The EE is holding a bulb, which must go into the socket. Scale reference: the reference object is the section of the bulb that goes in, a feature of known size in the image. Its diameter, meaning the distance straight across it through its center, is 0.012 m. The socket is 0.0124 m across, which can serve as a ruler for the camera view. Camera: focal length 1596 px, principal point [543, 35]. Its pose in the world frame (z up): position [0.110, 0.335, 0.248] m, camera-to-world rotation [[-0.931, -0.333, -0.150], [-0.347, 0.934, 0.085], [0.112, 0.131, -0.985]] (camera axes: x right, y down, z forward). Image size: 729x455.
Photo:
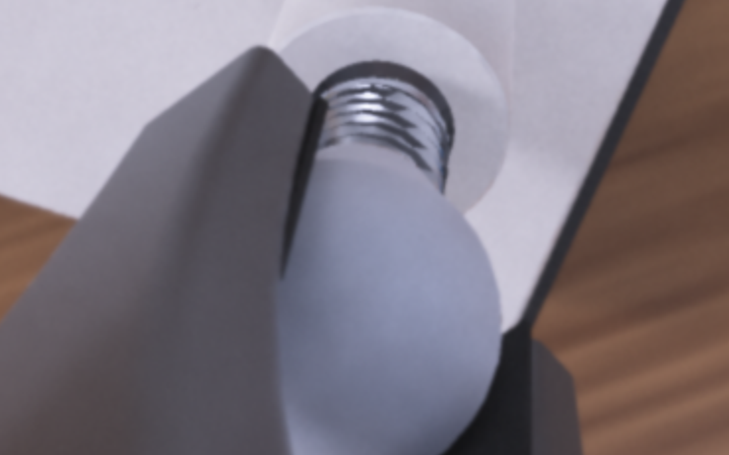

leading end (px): [376, 140]
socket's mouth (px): [378, 129]
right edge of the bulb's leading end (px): [447, 154]
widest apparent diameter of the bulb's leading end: 146 px
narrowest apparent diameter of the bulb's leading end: 128 px
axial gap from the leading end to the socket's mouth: 3.5 mm
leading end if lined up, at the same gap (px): [374, 149]
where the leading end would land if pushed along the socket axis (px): [380, 119]
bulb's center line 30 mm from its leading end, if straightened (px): [330, 367]

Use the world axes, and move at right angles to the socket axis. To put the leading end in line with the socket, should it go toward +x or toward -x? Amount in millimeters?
-x, 0.2 mm

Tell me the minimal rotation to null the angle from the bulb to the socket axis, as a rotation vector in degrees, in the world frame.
[0, 0, 0]

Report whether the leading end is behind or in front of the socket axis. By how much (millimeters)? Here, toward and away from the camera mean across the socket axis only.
in front, 0.9 mm

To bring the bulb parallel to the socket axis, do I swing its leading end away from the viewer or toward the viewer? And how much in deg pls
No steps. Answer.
0°

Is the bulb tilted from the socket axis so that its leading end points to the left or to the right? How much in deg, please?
0°

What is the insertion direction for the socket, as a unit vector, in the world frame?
[0.00, -0.31, -0.95]
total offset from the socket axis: 0.9 mm
